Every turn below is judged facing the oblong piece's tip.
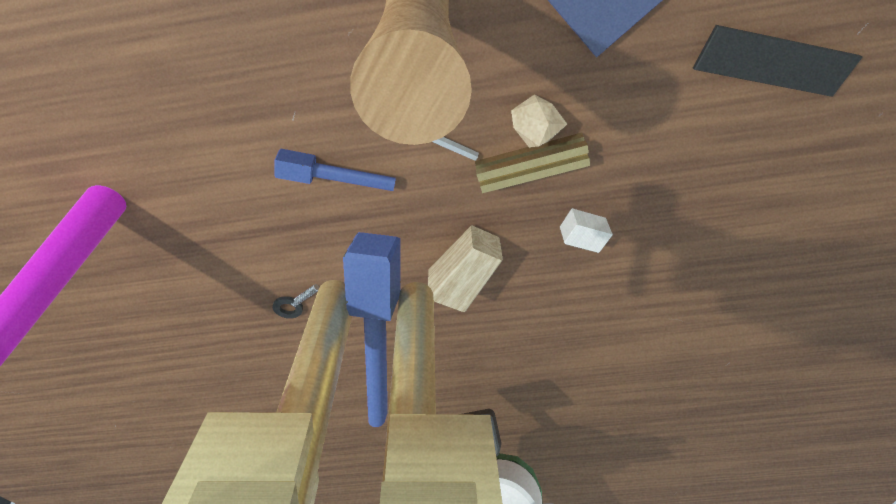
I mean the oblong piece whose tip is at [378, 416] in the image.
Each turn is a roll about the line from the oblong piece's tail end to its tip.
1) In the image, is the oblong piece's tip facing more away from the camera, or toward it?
Away
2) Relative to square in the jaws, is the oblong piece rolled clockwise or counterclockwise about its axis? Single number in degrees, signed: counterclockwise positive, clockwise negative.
10
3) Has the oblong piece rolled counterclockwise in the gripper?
Yes
